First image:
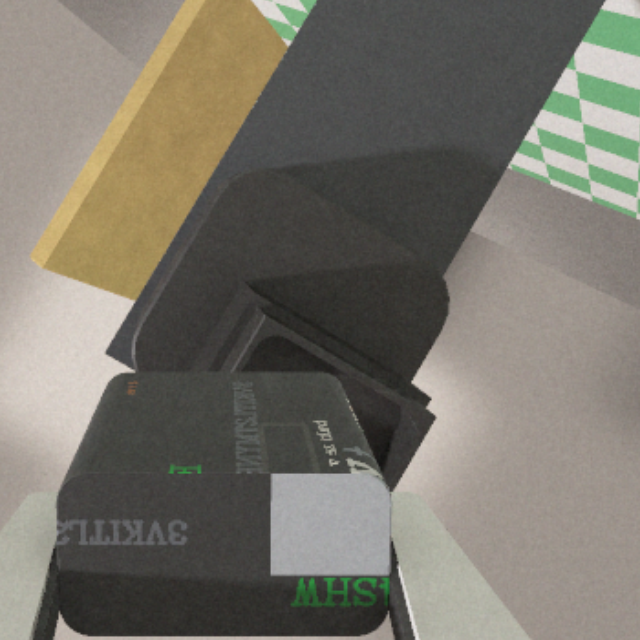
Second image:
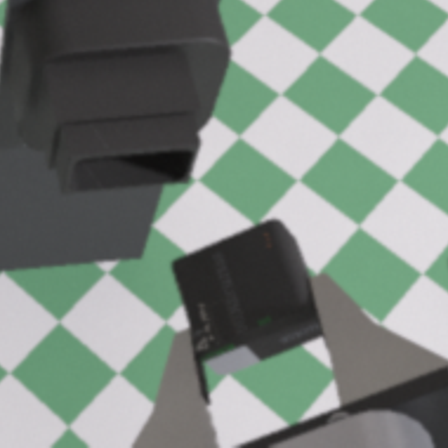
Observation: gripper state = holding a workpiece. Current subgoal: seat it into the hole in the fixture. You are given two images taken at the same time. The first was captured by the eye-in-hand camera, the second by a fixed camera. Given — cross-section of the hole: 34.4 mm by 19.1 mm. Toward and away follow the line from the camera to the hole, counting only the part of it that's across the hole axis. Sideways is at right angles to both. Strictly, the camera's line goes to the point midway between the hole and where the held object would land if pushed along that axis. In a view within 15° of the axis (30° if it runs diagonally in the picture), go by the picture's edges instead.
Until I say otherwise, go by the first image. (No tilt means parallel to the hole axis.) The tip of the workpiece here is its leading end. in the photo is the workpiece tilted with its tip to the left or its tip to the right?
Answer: right
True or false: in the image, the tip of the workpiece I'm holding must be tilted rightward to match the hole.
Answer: False
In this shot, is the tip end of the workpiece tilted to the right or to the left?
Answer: It's tilted to the right.
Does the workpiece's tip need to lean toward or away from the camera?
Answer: It needs to lean away from the camera.
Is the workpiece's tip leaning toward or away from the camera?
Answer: It's leaning toward the camera.
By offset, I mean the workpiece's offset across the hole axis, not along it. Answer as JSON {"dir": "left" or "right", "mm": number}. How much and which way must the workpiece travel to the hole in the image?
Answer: {"dir": "right", "mm": 14.5}
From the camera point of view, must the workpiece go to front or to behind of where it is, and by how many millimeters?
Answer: To behind, 16.0 mm
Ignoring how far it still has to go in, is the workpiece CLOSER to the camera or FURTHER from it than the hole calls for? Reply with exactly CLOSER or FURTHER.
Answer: CLOSER
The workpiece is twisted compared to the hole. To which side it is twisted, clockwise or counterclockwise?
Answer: Counterclockwise
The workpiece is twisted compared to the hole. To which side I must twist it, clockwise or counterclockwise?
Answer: Clockwise
